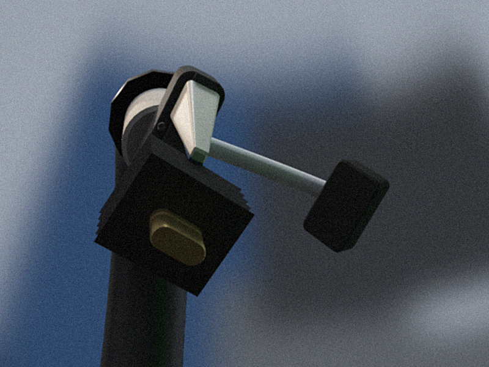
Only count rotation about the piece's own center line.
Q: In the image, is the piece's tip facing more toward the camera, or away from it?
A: Toward

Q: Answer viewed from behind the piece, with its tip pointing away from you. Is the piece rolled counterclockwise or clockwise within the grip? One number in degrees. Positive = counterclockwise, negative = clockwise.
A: 7
